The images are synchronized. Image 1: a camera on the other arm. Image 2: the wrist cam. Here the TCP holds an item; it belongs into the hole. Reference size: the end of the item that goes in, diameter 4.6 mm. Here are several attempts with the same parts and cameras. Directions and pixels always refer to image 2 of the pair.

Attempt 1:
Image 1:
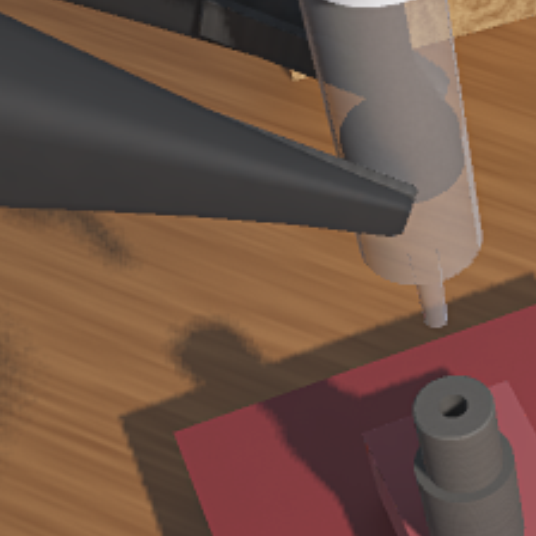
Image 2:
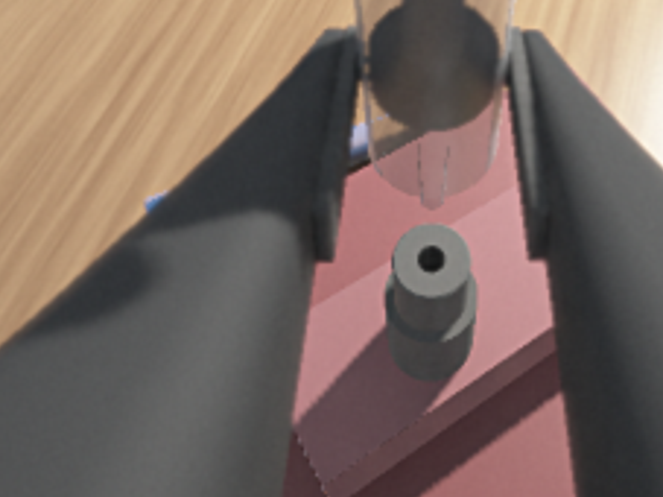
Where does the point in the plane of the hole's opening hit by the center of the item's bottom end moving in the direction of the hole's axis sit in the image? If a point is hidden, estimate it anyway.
[431, 259]
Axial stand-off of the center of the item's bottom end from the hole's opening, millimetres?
22.9 mm

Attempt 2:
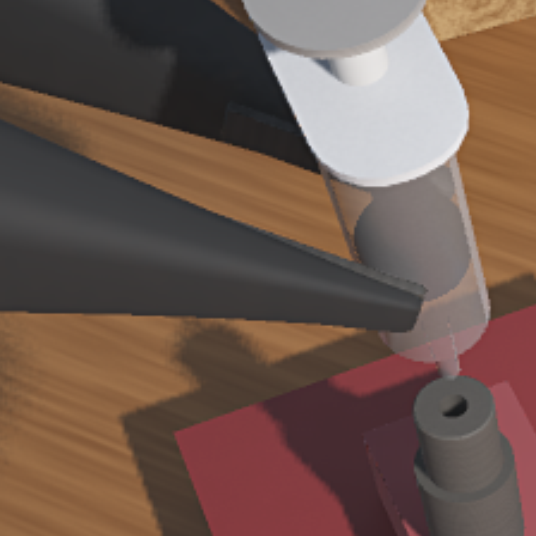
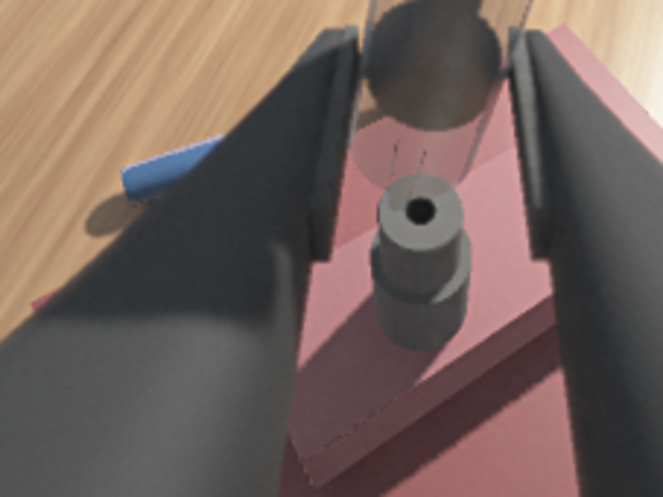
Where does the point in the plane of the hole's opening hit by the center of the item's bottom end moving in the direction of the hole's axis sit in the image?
[398, 215]
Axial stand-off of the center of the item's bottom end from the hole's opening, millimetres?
5.2 mm

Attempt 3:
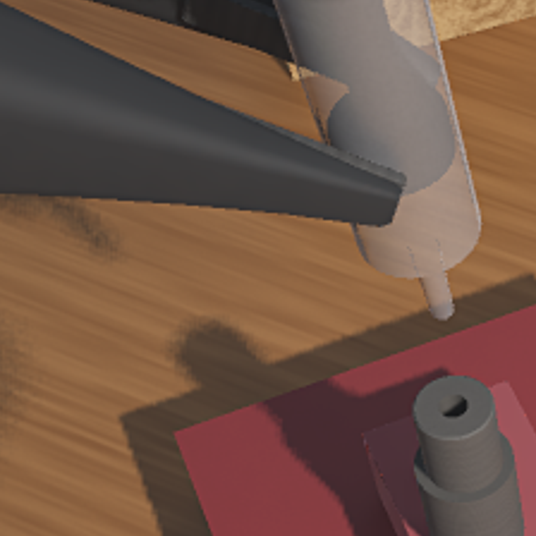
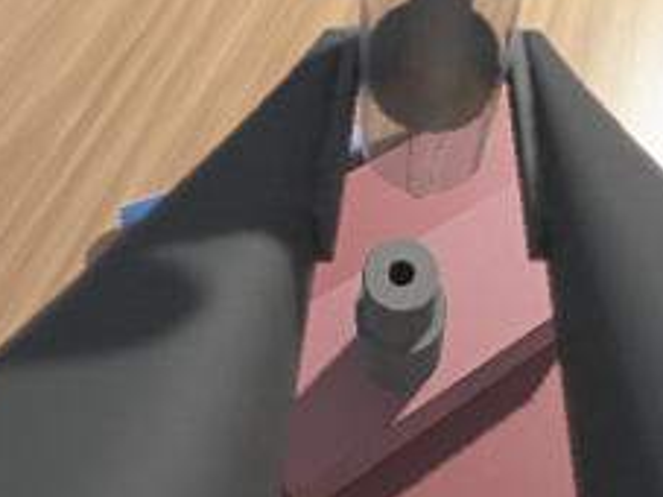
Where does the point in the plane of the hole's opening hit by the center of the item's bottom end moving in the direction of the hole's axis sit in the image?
[415, 261]
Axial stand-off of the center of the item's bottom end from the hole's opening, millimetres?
28.1 mm
